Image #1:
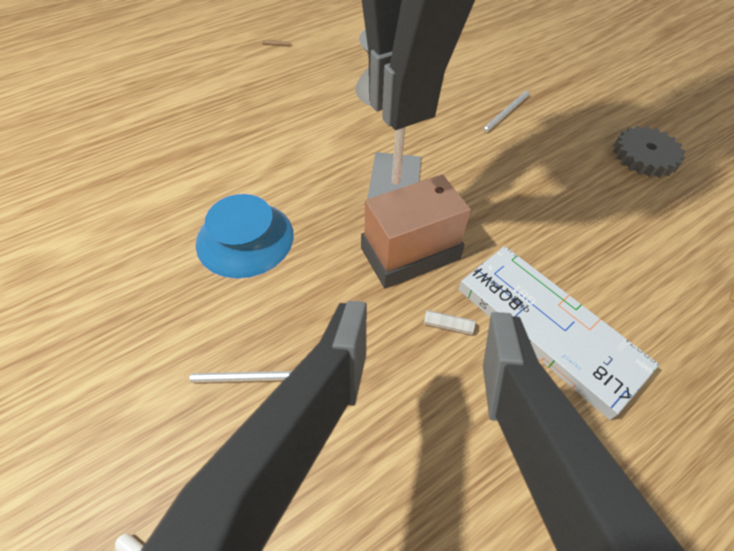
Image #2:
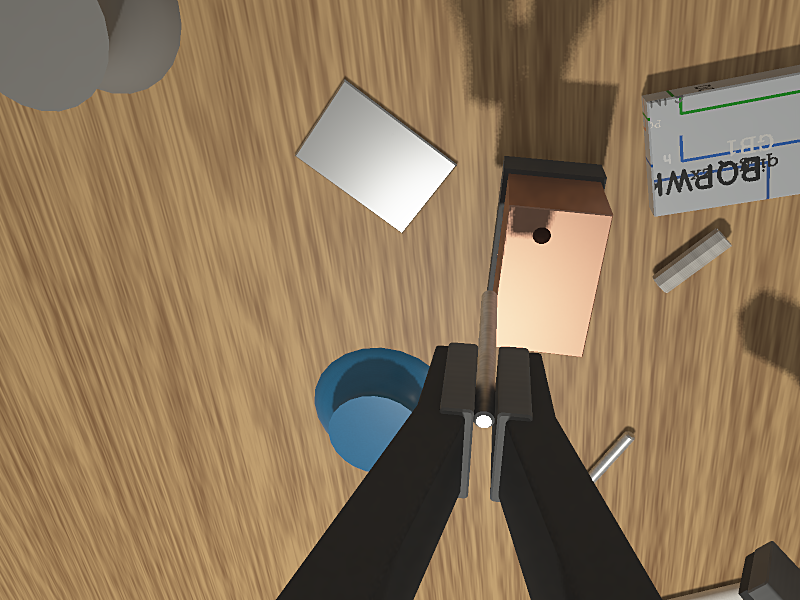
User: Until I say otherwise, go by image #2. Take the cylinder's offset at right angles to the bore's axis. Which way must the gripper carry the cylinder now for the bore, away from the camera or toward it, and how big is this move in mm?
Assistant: Toward the camera, 19.5 mm.
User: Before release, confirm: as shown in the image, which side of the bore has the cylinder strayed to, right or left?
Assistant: Left
